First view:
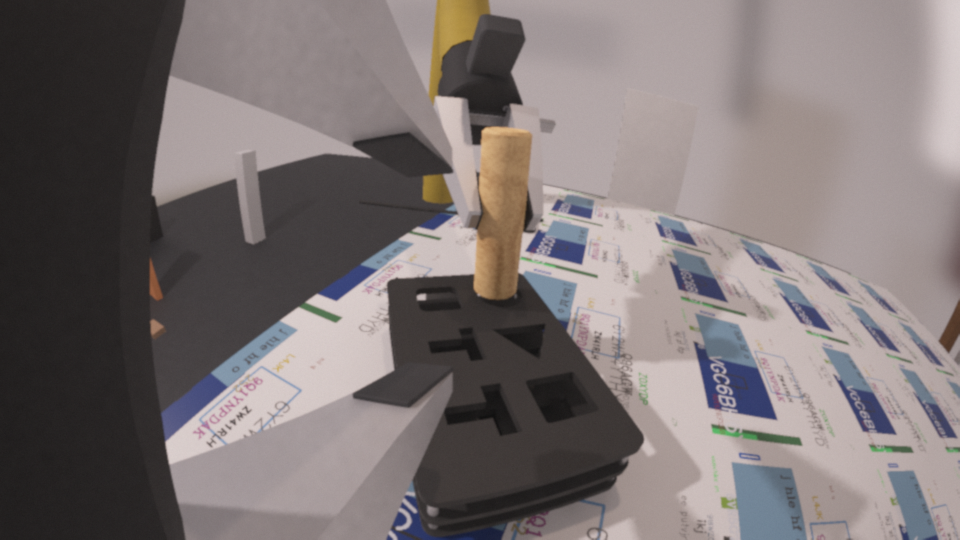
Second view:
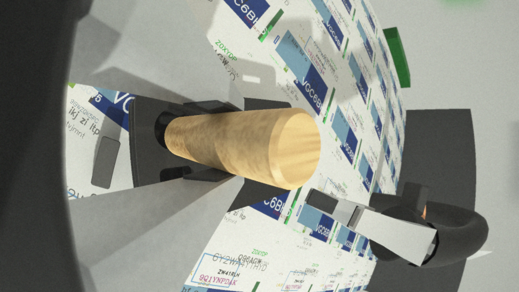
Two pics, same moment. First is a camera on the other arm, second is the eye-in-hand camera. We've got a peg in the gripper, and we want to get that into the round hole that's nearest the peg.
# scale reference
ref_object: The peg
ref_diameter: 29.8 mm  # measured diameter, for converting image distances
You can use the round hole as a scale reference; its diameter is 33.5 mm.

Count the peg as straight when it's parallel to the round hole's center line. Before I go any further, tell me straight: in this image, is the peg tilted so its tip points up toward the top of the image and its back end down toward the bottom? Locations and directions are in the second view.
Yes
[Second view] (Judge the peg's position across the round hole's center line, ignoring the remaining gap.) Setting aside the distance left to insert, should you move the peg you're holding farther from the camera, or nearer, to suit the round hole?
Nearer
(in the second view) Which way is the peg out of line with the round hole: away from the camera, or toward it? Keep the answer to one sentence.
It is out of line away from the camera.
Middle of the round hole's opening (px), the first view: (499, 294)
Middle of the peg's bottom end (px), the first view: (494, 290)
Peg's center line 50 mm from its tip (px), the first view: (500, 223)
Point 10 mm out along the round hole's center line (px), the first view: (501, 282)
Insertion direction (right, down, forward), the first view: [-0.09, 0.88, 0.46]
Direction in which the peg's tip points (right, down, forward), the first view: [-0.05, 0.88, 0.48]
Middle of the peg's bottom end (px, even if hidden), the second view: (181, 136)
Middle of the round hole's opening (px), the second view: (174, 129)
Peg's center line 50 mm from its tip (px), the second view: (214, 140)
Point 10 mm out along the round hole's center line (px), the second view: (178, 128)
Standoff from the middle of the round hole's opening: 6.1 mm
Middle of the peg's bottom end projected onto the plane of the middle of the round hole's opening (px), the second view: (179, 136)
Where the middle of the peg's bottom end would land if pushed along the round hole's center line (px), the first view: (494, 297)
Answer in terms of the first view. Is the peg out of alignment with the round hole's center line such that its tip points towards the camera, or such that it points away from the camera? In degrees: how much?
Away, 1°
